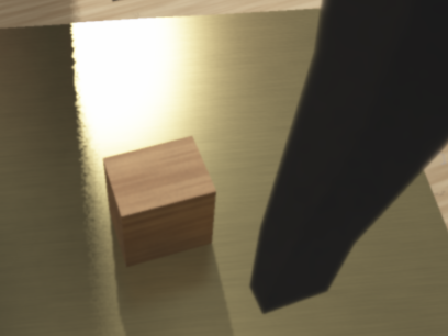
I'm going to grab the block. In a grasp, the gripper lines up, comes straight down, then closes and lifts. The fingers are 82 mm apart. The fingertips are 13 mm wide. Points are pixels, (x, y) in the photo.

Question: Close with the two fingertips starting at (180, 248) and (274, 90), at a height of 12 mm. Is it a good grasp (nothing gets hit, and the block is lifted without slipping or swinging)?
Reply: No
